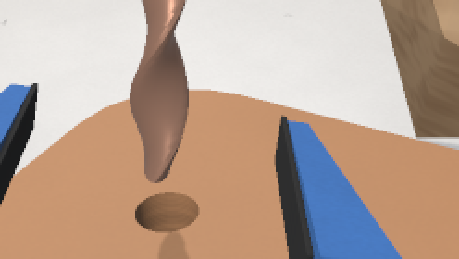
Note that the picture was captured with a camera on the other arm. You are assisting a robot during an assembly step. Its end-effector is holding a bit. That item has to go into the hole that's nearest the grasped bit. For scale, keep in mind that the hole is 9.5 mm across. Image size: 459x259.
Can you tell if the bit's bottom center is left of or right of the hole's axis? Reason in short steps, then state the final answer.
Bottom at (157, 167), hole at (166, 211)
Gap along the axis ≈ 7.7 mm
Pushed straight in, it lands at (161, 211)
Its miss has a component of 4.7 px left
Scale that way ≈ 6.82 px/mm
Offset = 4.7 / 6.82 = 0.7 mm
Final answer: Left
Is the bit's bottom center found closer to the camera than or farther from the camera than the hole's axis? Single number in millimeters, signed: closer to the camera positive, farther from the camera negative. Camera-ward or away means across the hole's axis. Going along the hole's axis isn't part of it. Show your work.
Bottom at (157, 167), hole at (166, 211)
Gap along the axis ≈ 7.7 mm
Pushed straight in, it lands at (161, 211)
Its miss has a component of 1.2 px farther from the camera
Scale that way ≈ 4.16 px/mm
Offset = 1.2 / 4.16 = 0.3 mm
Final answer: -0.3
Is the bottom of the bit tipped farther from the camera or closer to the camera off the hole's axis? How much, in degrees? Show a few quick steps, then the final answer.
If it were straight, the bit would be seen about 56° from end-on
It's seen about 57° from end-on
Its tail end leans 57 - 56 = 1° farther from the camera, so its bottom points closer to the camera
Final answer: 1° closer
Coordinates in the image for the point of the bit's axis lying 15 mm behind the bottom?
(159, 74)
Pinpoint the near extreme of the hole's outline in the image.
(168, 232)
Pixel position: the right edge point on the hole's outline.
(198, 208)
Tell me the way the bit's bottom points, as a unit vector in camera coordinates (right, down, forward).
[-0.01, 0.93, 0.37]
